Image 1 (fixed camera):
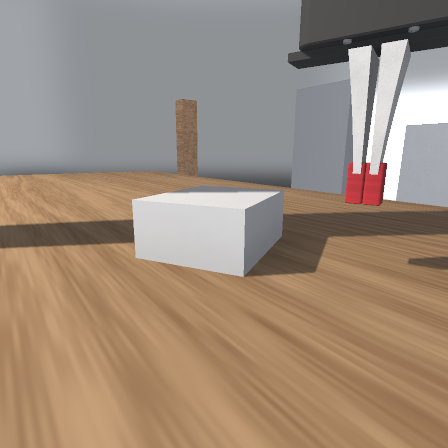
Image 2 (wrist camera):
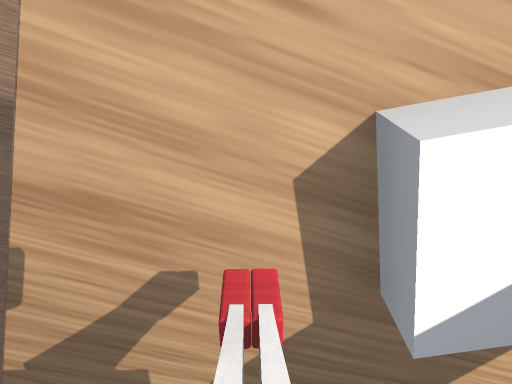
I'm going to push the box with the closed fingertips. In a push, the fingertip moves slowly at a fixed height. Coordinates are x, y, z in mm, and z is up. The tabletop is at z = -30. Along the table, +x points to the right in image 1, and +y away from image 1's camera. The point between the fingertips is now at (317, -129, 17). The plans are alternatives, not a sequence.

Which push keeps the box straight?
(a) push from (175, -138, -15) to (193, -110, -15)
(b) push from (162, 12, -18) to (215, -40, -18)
(a)

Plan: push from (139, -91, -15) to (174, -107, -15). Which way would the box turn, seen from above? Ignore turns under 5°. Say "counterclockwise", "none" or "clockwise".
counterclockwise

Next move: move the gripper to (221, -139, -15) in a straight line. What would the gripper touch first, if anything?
The box

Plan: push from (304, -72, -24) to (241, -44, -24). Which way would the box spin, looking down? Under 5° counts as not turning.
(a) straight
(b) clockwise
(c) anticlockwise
c

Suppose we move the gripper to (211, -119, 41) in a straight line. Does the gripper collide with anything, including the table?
No.

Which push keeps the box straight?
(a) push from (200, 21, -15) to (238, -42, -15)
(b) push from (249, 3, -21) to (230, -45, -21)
(b)

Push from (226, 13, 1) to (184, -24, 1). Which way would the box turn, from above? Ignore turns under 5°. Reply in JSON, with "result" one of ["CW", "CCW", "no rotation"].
{"result": "CCW"}

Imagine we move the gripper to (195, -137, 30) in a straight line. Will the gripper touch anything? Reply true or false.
false

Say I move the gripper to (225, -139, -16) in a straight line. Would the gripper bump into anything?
Yes

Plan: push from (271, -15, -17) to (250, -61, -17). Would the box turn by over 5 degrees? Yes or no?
Yes
